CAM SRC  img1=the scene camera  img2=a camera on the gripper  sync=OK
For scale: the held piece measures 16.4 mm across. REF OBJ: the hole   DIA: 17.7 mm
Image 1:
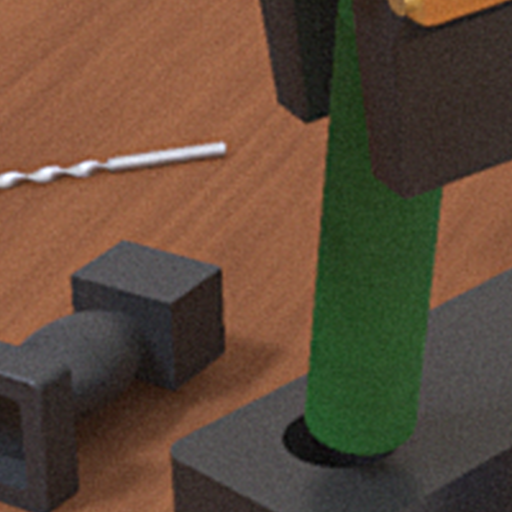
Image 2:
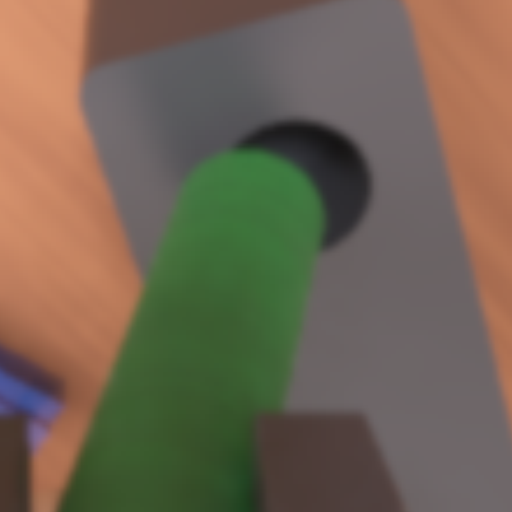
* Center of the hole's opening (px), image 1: [341, 436]
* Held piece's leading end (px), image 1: [359, 427]
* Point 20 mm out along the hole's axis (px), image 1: [338, 317]
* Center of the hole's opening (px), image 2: [294, 189]
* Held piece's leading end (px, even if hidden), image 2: [251, 209]
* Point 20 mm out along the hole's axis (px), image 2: [310, 278]
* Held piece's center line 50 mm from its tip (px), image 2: [170, 478]
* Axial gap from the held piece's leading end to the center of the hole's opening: 4 mm
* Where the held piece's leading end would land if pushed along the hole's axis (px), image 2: [249, 192]
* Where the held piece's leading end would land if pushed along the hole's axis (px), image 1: [360, 451]

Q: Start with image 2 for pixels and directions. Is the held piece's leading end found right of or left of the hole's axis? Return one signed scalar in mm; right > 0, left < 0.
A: -5

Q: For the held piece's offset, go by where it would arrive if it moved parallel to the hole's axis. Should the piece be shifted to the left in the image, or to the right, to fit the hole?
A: It should be shifted to the right.

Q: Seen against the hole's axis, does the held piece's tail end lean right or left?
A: Left

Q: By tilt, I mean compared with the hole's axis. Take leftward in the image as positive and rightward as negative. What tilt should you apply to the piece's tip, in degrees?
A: 11°

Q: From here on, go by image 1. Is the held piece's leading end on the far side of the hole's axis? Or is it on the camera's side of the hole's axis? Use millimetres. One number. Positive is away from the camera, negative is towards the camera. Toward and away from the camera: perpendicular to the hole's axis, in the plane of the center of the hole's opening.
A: -4

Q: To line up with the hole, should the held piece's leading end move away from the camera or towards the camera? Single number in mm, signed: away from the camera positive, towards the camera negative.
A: 4

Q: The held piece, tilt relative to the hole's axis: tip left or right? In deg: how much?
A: Left, 5 degrees

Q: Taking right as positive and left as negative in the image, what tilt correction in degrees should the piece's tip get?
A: 5°
